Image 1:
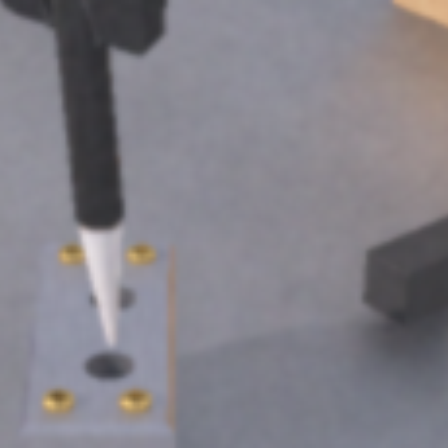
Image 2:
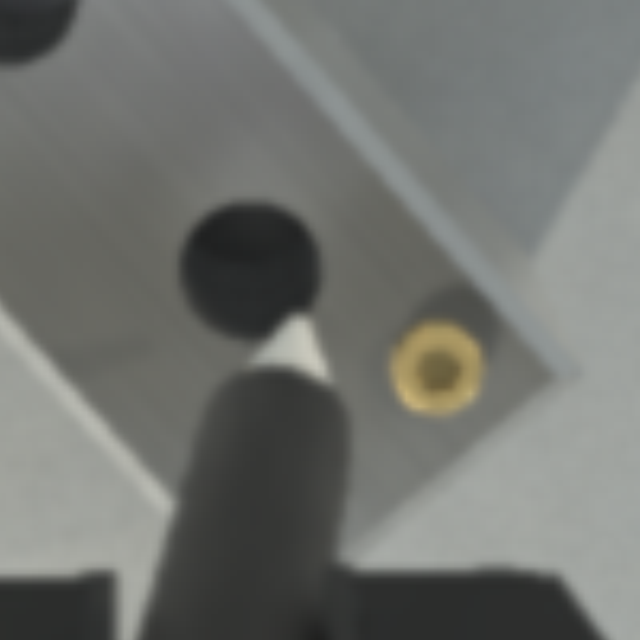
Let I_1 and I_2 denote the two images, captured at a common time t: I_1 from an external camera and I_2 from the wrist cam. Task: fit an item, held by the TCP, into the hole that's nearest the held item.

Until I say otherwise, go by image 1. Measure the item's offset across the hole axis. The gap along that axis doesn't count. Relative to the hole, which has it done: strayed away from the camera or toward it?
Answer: toward

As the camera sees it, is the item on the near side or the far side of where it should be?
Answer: the near side

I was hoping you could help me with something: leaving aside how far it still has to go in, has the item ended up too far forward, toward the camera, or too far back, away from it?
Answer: forward

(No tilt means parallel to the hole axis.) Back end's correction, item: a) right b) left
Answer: a

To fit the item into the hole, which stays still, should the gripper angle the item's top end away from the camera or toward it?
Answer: Angle the top end 3 degrees toward the camera.

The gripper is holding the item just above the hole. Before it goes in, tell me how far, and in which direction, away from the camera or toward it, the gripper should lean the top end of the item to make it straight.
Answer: 3 degrees, toward the camera

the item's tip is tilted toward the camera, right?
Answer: yes
